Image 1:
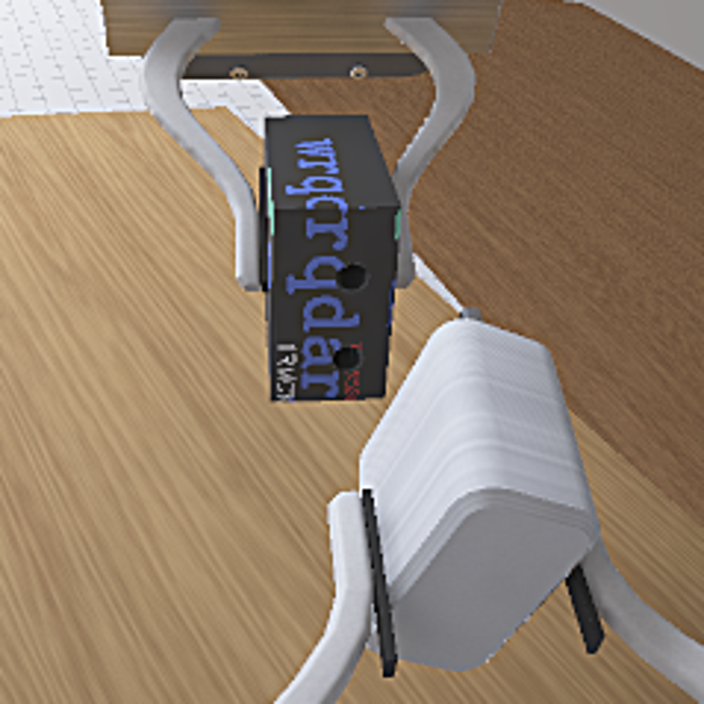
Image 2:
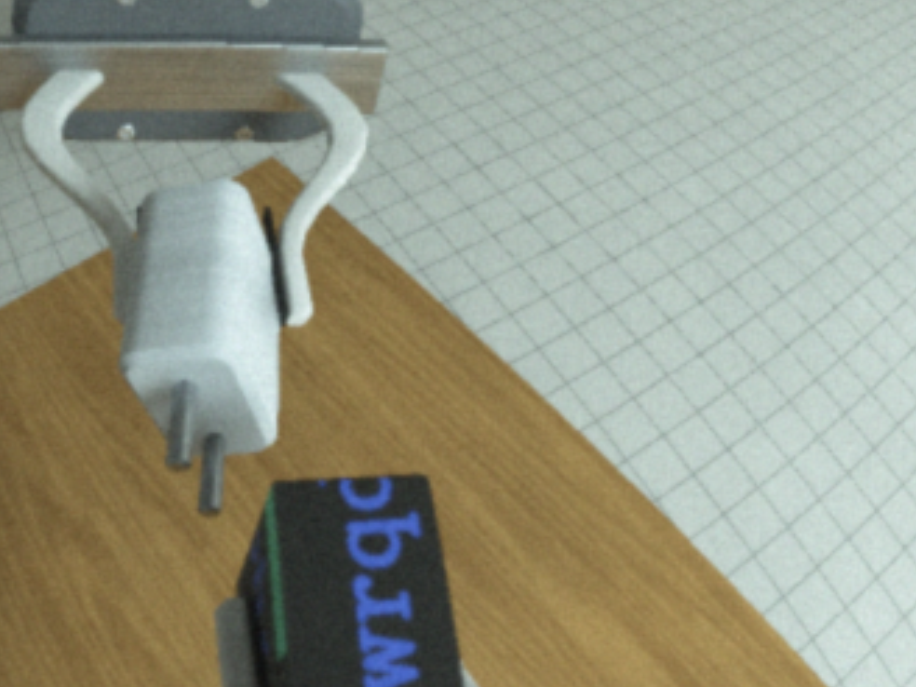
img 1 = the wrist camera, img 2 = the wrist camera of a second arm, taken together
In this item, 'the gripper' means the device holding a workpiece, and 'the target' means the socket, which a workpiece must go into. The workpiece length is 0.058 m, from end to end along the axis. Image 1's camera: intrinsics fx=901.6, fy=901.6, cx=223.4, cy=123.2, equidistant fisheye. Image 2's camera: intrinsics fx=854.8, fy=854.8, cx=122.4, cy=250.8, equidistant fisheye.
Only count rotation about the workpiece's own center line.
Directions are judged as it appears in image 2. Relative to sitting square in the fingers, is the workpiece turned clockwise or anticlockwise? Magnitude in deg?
Anticlockwise, 21 deg
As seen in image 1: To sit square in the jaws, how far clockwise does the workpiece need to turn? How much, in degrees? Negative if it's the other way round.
-21
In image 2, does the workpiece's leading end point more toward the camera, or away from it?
Toward
